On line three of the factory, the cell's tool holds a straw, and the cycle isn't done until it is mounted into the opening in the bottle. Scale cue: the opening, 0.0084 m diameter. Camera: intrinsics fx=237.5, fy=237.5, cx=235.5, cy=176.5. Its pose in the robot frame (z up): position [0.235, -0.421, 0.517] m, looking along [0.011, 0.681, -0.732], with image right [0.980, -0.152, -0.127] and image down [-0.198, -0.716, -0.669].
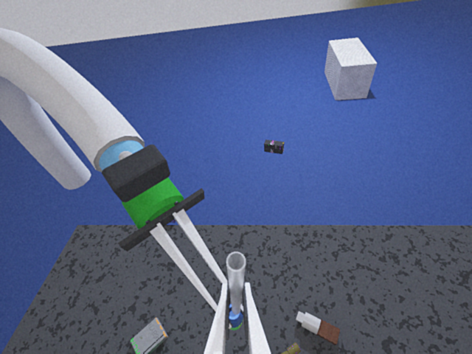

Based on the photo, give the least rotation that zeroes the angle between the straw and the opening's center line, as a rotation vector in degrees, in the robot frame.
[0, 0, 0]
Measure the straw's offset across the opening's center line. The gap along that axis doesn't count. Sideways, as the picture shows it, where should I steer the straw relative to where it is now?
Further left
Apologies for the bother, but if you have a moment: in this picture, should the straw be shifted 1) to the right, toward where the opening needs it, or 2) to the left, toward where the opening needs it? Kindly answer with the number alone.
2
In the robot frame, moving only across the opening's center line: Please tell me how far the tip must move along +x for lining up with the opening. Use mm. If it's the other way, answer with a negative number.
-3.0
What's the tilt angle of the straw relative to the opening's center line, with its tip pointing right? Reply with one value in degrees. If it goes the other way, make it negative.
0
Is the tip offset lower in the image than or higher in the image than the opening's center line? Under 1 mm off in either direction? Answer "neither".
neither
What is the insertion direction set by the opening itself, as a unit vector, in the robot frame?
[-0.10, 0.14, -0.99]
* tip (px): x=236, y=310
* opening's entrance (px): x=232, y=311
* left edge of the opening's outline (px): x=228, y=311
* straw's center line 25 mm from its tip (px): x=236, y=306
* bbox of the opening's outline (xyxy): [228, 306, 237, 316]
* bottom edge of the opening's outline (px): x=232, y=316
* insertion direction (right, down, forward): [0.00, 0.58, 0.81]
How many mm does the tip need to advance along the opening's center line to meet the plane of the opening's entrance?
Can't tell exactly from nearly end-on: roughly 0 to 18 mm. A look from the side would settle it.
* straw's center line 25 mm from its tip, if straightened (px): x=236, y=306
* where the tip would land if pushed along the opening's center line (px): x=236, y=311
